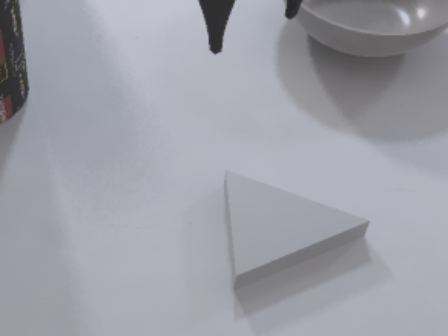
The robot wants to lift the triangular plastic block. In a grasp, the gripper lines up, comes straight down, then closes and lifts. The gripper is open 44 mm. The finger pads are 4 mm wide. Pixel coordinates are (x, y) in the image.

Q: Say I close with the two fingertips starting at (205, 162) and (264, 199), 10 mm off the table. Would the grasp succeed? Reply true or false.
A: false
